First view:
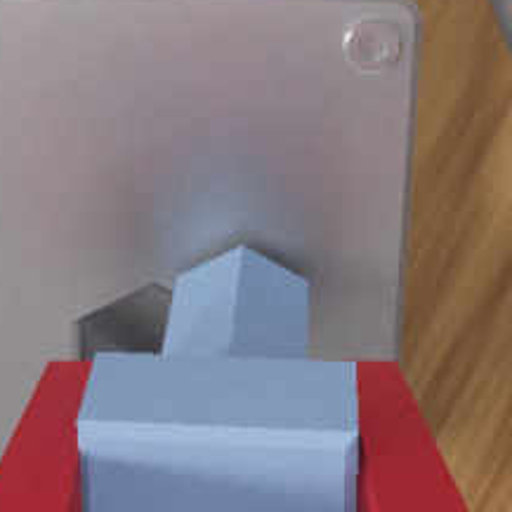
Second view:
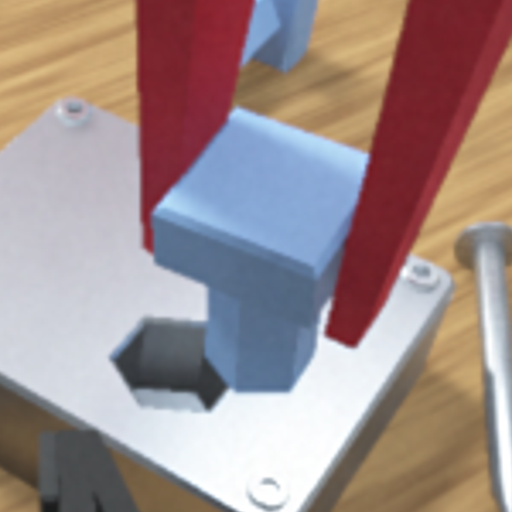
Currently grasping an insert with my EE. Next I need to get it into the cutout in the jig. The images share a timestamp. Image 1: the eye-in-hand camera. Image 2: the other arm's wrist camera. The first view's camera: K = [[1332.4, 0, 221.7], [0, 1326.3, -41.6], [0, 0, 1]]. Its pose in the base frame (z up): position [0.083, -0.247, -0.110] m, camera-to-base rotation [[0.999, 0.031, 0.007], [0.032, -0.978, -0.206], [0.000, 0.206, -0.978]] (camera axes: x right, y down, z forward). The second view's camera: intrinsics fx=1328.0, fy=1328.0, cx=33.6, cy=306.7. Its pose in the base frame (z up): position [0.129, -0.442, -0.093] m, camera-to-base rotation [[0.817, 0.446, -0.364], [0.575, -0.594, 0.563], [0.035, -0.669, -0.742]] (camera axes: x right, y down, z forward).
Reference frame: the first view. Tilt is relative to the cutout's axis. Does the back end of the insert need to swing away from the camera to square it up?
No
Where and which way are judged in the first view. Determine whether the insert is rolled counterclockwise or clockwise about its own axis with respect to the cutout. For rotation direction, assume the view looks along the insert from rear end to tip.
Counterclockwise
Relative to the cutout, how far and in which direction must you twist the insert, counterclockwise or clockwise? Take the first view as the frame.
Twist it 2° clockwise.
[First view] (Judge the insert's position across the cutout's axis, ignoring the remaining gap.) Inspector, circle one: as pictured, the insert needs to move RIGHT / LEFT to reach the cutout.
Left
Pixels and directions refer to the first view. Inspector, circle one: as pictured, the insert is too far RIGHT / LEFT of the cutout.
Right
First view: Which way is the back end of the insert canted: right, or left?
It's canted left.
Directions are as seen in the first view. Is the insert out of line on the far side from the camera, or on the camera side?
On the camera side, 7.9 mm.
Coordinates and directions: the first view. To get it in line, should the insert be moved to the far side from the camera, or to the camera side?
To the far side from the camera, 7.9 mm.
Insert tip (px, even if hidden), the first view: x=242, y=309
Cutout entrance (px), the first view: x=152, y=367
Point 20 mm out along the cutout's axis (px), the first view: x=141, y=471
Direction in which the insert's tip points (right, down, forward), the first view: [0.07, -0.30, 0.95]
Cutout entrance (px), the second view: x=176, y=363
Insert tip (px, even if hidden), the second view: x=260, y=356
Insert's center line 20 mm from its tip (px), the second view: x=267, y=269
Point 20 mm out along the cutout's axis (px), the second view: x=193, y=271
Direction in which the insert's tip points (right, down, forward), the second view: [0.08, 0.64, 0.76]
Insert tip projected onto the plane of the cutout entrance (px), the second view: x=258, y=361
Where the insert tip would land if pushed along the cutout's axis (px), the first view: x=242, y=305
